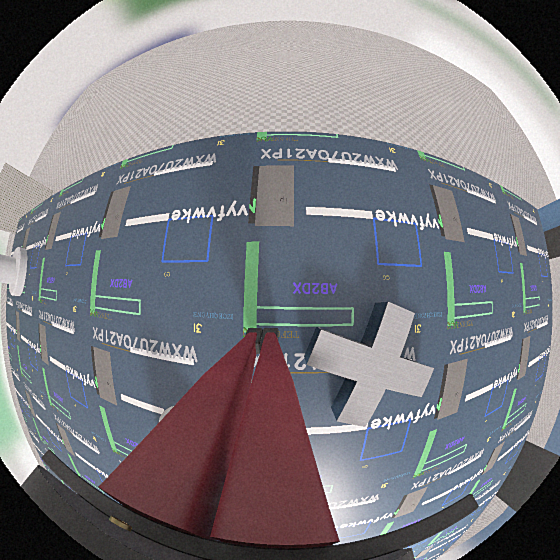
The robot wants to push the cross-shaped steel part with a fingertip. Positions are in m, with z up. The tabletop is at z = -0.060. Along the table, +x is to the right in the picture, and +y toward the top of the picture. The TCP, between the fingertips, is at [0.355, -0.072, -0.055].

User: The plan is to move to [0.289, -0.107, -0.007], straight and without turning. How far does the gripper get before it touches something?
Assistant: All the way
